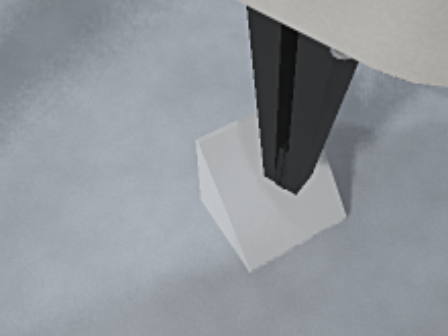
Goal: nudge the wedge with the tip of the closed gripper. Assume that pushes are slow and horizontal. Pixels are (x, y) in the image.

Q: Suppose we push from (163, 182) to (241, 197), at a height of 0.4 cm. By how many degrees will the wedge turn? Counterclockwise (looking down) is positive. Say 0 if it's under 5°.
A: 23
